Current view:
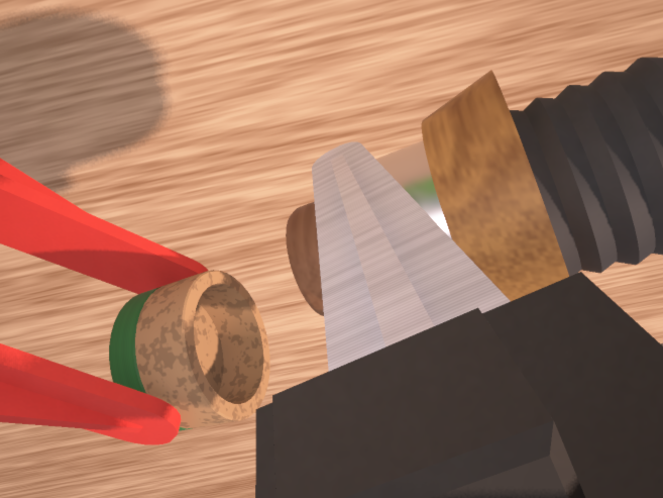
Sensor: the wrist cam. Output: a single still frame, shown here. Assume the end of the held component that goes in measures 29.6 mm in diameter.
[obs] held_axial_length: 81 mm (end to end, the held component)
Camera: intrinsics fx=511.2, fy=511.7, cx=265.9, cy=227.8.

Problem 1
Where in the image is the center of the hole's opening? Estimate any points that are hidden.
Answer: [231, 341]
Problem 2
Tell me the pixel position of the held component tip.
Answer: [313, 262]
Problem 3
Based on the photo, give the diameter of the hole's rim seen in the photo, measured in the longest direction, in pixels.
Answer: 122
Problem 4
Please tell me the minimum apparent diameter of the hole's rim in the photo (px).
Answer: 66
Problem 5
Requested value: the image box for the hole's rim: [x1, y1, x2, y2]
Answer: [193, 283, 263, 403]
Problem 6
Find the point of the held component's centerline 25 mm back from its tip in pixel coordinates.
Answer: [406, 233]
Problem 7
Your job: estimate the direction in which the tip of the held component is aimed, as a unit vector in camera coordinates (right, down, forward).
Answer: [-0.85, 0.30, 0.44]
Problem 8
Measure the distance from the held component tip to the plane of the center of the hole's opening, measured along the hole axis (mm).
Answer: 22.0
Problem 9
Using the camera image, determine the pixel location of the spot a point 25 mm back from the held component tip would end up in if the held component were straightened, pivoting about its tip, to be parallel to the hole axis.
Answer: [406, 233]
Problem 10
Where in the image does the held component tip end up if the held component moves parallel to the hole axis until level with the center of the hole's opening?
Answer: [242, 284]
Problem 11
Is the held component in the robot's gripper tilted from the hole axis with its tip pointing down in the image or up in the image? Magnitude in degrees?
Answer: 0 degrees
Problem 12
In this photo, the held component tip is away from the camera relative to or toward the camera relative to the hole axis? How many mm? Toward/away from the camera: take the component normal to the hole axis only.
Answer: 12.7 mm away
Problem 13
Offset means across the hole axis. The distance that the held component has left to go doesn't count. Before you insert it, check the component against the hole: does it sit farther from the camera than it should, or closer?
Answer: Farther
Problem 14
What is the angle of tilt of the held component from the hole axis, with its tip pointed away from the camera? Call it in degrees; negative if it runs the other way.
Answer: 0
